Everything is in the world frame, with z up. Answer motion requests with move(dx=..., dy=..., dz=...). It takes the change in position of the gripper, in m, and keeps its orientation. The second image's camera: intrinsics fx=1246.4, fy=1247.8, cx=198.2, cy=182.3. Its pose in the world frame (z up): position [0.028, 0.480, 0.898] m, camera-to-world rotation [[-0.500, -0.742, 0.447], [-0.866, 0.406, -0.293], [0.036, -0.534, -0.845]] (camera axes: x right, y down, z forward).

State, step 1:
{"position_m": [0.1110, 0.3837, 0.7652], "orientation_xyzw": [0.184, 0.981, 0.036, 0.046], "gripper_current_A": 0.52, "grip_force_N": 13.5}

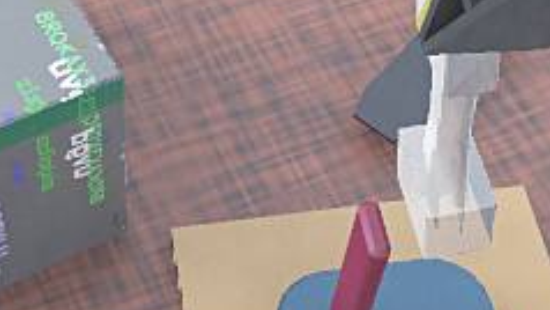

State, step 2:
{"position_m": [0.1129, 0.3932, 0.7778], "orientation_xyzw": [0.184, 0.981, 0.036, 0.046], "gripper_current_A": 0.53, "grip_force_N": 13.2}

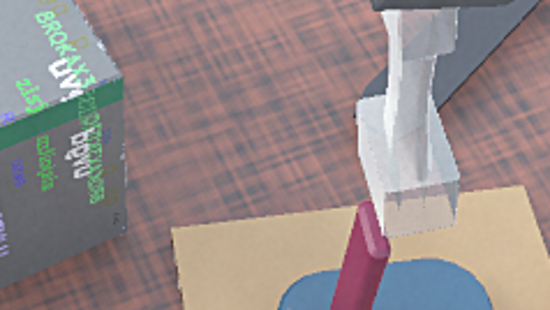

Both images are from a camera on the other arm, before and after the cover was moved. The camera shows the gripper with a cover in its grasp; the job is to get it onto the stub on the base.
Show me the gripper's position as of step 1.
[0.1110, 0.3837, 0.7652]
